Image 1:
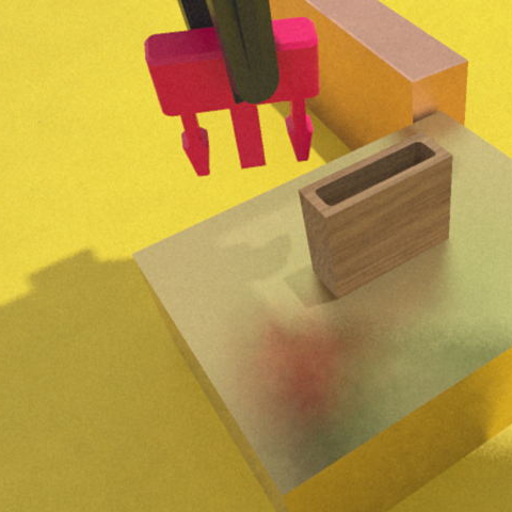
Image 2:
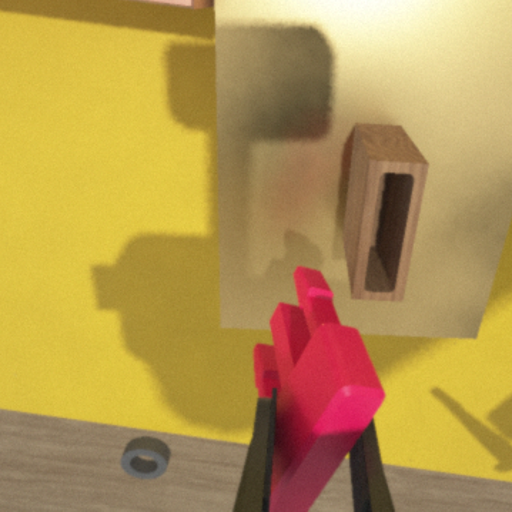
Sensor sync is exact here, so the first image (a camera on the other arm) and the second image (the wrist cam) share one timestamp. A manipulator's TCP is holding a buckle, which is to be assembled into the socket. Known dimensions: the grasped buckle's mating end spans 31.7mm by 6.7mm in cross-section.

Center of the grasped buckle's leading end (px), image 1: (252, 158)
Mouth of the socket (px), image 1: (376, 172)
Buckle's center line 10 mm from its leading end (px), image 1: (247, 130)
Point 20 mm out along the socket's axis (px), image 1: (372, 101)
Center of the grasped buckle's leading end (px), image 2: (286, 312)
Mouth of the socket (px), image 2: (387, 236)
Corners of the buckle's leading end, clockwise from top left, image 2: (297, 265), (322, 271), (275, 355), (252, 351)
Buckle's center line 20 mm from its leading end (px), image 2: (302, 380)
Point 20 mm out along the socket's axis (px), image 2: (406, 291)
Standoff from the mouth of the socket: 1.6 mm
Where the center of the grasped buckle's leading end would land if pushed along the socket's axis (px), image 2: (286, 308)
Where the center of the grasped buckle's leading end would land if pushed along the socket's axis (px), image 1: (253, 163)
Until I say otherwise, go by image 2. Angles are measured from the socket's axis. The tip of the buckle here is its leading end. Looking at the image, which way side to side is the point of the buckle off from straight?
Left
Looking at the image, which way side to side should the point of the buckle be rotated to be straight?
Right
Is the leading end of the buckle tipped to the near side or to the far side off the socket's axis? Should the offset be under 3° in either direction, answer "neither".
Near side
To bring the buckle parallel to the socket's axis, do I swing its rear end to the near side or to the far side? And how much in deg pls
Near side, 4°
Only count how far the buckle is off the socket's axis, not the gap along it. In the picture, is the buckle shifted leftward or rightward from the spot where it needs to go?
It's shifted leftward.
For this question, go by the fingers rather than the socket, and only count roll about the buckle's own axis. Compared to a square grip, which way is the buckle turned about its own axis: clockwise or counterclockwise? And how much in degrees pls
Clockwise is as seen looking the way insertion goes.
Clockwise, 22°
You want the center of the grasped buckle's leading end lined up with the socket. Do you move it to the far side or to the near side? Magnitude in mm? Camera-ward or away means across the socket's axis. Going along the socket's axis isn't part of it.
Near side, 18.4 mm
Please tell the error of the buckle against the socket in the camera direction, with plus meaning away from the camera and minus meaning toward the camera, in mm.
+18.4 mm
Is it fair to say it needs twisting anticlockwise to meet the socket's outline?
Yes
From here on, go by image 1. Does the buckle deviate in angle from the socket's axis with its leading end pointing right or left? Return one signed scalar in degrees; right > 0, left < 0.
-4
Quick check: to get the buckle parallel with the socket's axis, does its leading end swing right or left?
Right
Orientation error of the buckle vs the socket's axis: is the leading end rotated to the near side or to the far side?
Far side
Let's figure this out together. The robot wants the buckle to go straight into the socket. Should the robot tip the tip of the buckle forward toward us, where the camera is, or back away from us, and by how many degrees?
Forward toward us, 12 degrees.
